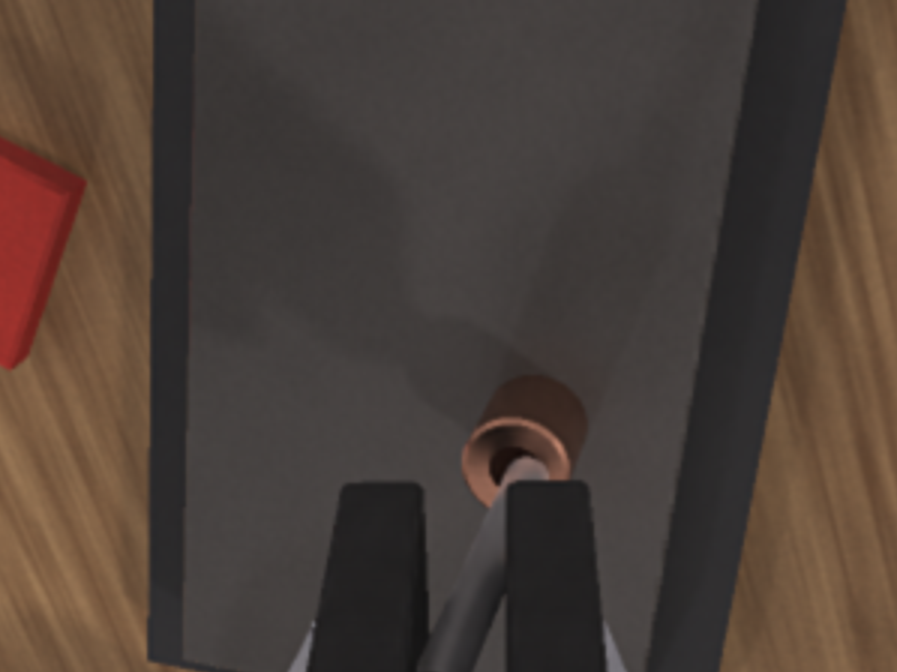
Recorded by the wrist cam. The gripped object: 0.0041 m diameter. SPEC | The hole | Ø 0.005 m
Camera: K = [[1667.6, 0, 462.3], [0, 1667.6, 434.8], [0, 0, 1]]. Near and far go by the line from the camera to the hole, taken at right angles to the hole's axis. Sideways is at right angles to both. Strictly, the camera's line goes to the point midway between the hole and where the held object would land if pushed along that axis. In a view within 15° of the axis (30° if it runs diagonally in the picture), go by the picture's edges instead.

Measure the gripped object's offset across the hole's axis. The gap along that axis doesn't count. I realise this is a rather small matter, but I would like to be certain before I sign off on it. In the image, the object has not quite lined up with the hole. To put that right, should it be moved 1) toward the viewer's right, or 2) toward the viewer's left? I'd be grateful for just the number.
2
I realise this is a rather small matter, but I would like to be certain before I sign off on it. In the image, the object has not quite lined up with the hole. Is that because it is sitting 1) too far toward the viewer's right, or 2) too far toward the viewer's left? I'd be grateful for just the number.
1
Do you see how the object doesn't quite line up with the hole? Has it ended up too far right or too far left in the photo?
It's ended up too far right.
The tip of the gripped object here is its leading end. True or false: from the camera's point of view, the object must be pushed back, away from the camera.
True
